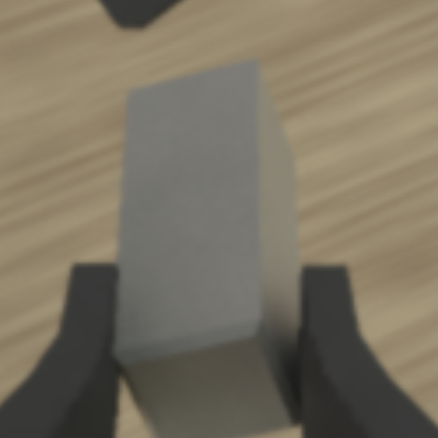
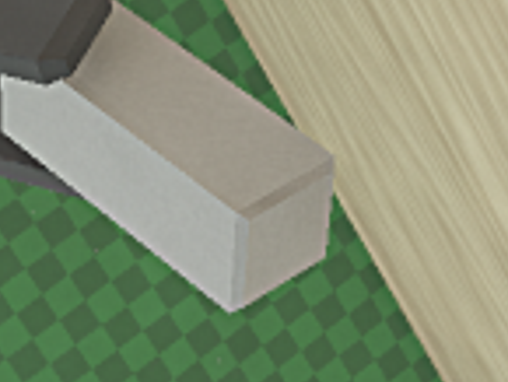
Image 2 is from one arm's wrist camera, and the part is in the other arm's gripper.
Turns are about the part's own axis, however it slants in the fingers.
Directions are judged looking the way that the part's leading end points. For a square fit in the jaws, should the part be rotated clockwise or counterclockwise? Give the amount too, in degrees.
clockwise, 18.0°
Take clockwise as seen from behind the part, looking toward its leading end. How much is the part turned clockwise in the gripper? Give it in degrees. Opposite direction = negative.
-18.0
